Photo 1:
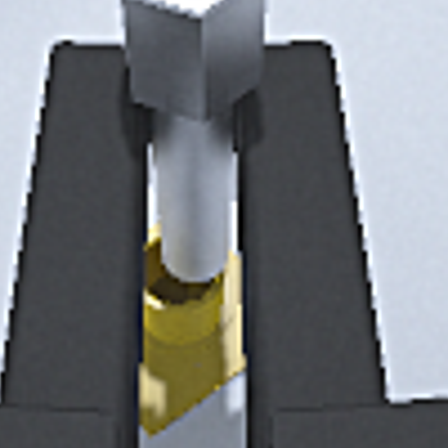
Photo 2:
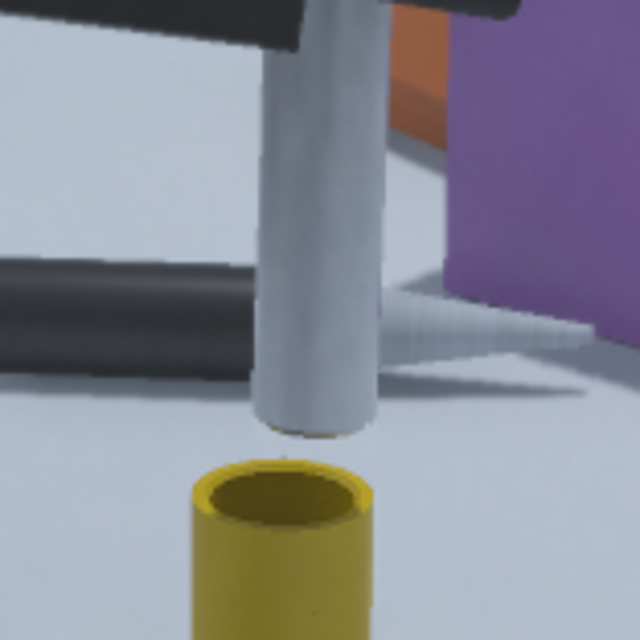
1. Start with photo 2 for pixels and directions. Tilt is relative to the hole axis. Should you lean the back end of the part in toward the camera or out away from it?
toward
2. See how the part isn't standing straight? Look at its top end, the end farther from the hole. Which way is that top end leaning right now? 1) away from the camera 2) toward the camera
1
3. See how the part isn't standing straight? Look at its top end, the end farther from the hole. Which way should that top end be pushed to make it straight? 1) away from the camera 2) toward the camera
2
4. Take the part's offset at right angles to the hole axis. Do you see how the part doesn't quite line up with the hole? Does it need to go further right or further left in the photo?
It needs to go further left.
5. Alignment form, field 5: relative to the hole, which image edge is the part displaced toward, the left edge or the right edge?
Right edge
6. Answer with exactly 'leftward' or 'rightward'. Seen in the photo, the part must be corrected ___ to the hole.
leftward
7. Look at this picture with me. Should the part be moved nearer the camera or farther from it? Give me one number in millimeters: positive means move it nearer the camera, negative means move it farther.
-1.6 mm
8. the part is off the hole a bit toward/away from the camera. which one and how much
toward, 1.6 mm
